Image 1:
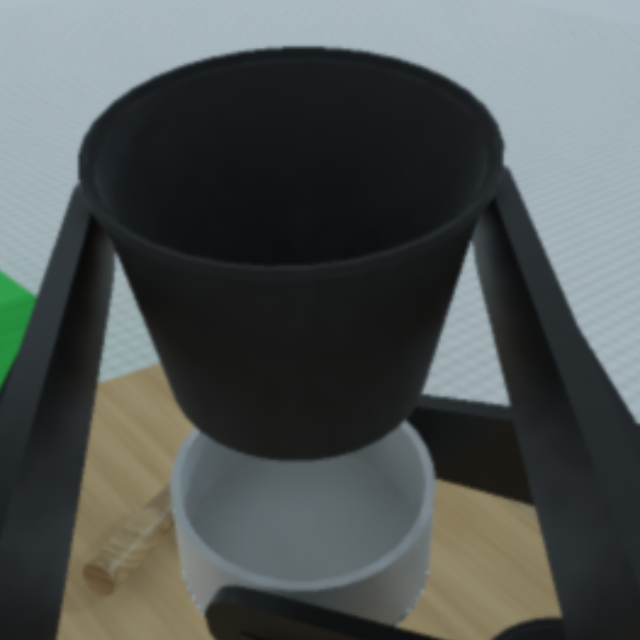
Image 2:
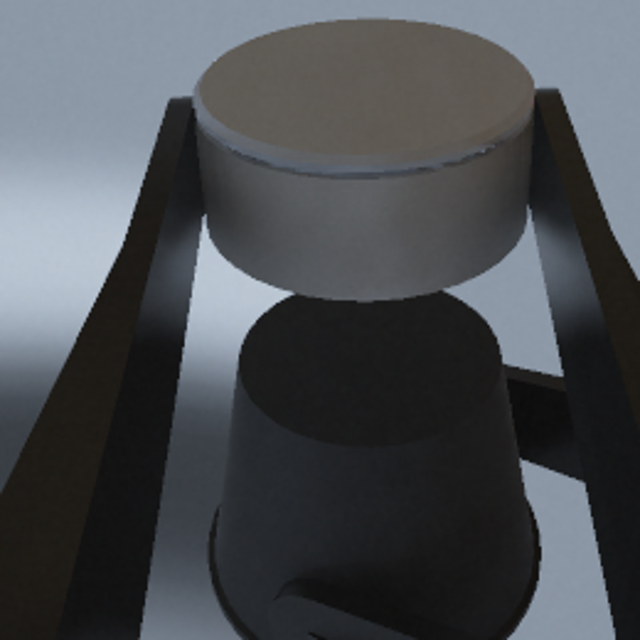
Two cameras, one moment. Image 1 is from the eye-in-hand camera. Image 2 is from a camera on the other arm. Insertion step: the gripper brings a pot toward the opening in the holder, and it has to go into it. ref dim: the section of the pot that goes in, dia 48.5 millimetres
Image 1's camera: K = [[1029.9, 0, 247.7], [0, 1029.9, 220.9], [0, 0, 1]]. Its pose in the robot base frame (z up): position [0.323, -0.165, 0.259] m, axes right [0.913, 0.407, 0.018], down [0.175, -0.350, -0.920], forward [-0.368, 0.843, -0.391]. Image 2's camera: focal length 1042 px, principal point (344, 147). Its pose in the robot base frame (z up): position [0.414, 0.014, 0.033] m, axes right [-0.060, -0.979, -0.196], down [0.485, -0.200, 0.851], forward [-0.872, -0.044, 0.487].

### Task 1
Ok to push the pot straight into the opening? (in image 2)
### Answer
Yes. It's lined up and straight, so push it straight in.
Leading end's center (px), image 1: (297, 362)
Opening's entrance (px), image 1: (301, 475)
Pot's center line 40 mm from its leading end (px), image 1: (290, 186)
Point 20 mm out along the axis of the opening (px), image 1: (298, 406)
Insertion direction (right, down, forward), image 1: [0.06, 0.81, 0.58]
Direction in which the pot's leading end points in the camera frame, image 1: [0.06, 0.81, 0.58]
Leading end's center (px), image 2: (369, 352)
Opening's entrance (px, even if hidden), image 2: (366, 205)
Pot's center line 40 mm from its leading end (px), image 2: (373, 508)
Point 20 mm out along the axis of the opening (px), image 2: (368, 301)
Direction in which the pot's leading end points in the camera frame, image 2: [-0.03, -0.88, -0.47]
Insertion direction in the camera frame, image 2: [-0.03, -0.88, -0.47]
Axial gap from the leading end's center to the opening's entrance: 32 mm
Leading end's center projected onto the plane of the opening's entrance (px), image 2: (366, 205)
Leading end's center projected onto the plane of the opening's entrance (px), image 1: (301, 475)
